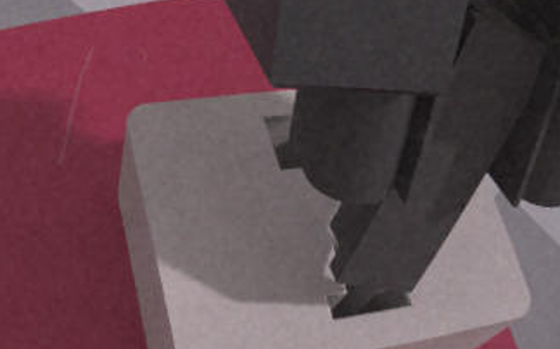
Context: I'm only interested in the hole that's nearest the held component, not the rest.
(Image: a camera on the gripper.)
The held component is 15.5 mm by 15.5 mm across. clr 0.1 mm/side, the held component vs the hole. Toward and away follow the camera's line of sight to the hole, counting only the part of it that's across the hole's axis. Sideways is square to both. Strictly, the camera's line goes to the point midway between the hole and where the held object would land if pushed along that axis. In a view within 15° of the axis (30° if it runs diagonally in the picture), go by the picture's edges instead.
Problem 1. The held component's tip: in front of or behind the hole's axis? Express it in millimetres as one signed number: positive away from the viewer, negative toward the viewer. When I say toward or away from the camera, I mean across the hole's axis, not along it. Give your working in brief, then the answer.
Leading end at (359, 258), hole at (360, 271)
Gap along the axis ≈ 7.0 mm
Pushed straight in, it lands at (346, 274)
Its miss has a component of 11.4 px toward the viewer
Scale that way ≈ 4.69 px/mm
Offset = 11.4 / 4.69 = 2.4 mm
Answer: -2.4

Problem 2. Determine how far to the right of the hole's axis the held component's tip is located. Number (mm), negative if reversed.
-1.7

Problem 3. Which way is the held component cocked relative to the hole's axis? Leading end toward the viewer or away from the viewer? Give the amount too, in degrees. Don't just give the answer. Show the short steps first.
If it were straight, the held component would be seen about 33° from end-on
It's seen about 59° from end-on
Its rear end leans 59 - 33 = 26° away from the viewer, so its leading end points toward the viewer
Answer: Toward, 26°

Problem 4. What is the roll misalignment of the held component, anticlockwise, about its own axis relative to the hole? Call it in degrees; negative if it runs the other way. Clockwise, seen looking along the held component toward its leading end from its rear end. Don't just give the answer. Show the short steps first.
Across its leading end, its midline runs from (321, 252) to (394, 263)
Matched to the hole, that would run from (324, 256) to (392, 259)
So it's rolled about 8° clockwise
Answer: -8
